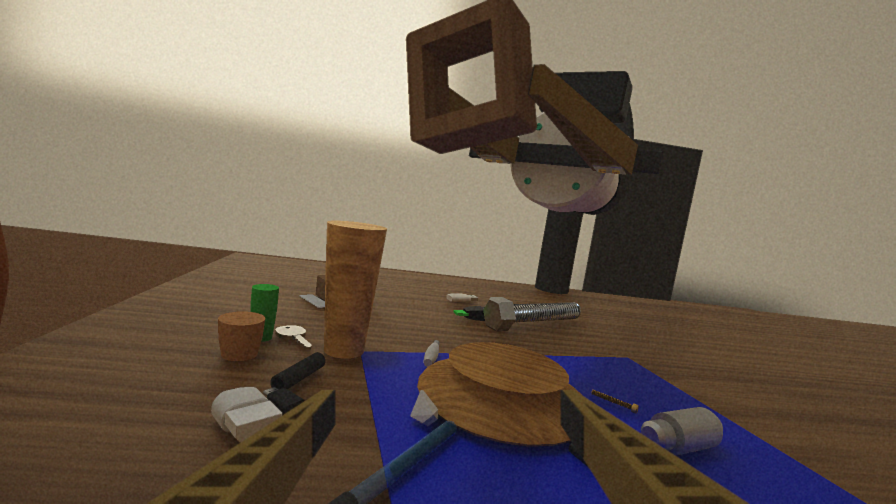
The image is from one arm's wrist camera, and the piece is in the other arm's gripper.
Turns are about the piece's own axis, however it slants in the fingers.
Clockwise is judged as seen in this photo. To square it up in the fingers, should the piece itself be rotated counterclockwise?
No
